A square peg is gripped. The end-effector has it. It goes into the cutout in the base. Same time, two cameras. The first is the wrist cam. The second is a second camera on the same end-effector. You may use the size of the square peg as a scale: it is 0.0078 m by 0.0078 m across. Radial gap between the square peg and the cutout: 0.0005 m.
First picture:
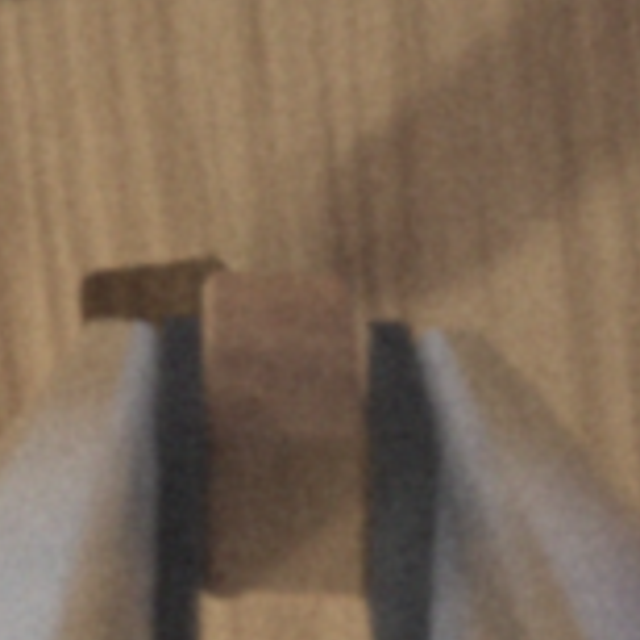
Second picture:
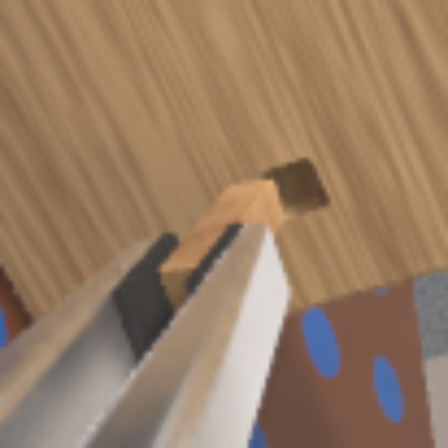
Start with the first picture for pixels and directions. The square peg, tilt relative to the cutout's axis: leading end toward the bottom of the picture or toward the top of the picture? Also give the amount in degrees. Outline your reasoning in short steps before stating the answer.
Leading end at [274, 338]
30 mm back along its center line: [285, 500]
If it were straight, that would be at [288, 499]
The difference has a component of 0.5 px toward the bottom of the picture
At about 20.82 px/mm, that's 0.5 / 20.82 = 0.0 mm
Its back end leans asin(0.0 / 30) = 0° that way
Final answer: 0°

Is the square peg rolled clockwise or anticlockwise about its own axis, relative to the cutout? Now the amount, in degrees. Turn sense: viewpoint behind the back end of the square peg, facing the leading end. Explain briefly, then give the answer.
Across its leading end, its midline runs from [213, 337] to [336, 340]
Matched to the cutout, that would run from [214, 346] to [336, 331]
So it's rolled about 8° clockwise
Final answer: clockwise, 8°

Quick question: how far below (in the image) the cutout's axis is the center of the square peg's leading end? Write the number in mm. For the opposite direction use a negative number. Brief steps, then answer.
Leading end at [274, 338], cutout at [164, 339]
Gap along the axis ≈ 1.9 mm
Pushed straight in, it lands at [274, 330]
Its miss has a component of 9.9 px toward the top of the picture
Scale that way ≈ 17.34 px/mm
Offset = 9.9 / 17.34 = 0.6 mm
Final answer: -0.6
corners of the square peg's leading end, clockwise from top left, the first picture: [214, 276], [338, 279], [334, 400], [212, 397]
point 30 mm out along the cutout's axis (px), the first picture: [156, 498]
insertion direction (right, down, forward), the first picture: [0.01, -0.13, 0.99]
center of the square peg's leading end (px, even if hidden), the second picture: [257, 203]
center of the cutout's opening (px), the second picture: [296, 189]
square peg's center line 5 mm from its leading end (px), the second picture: [248, 214]
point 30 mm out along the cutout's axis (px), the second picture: [243, 264]
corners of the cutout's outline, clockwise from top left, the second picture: [259, 172], [309, 157], [332, 205], [282, 220]
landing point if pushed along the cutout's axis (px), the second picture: [260, 198]
